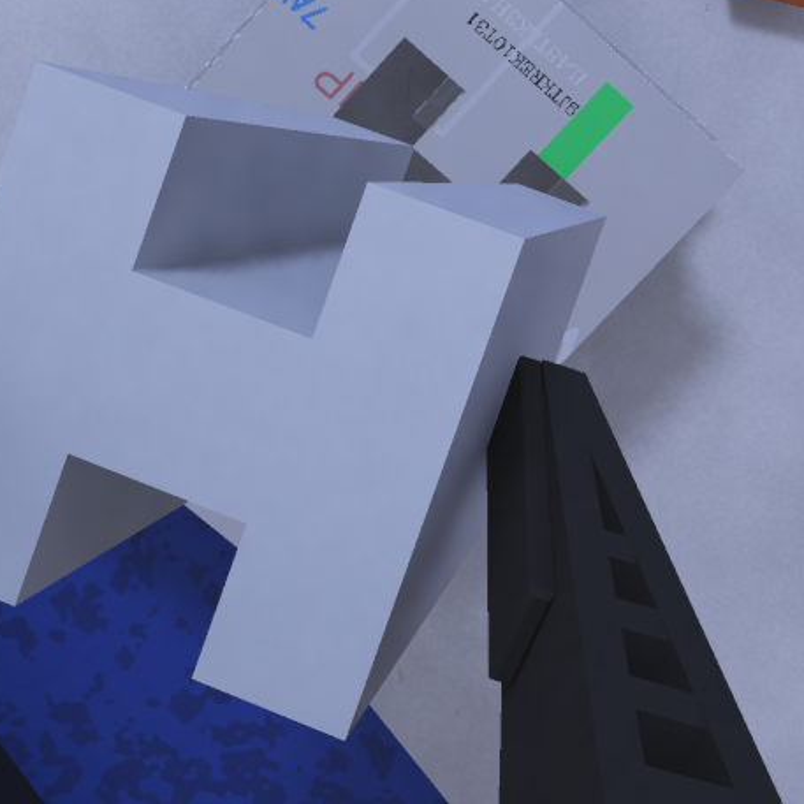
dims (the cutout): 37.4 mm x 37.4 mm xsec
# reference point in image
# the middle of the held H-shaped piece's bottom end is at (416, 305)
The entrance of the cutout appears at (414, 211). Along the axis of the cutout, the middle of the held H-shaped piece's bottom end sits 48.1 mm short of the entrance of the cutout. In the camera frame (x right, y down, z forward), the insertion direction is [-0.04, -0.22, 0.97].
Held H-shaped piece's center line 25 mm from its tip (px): (379, 320)
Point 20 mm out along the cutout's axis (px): (415, 246)
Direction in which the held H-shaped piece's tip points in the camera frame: [0.13, 0.00, 0.99]
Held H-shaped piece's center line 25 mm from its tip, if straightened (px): (418, 371)
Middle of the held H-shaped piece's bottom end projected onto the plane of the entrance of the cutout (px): (414, 211)
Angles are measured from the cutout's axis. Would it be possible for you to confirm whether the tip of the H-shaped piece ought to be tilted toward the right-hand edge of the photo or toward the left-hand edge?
It ought to be tilted toward the left-hand edge.
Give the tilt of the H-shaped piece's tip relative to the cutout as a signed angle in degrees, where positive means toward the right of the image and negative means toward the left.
+10°
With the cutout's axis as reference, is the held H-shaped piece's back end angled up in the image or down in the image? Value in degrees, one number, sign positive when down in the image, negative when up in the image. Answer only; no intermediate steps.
-13
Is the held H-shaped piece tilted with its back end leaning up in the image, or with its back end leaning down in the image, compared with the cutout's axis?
Up
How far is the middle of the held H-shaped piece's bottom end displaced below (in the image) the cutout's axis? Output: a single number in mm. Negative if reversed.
0
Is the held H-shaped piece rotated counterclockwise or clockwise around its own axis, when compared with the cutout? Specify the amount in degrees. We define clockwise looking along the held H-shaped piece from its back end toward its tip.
23° counterclockwise
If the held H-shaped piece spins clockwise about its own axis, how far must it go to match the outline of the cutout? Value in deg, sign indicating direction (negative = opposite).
23
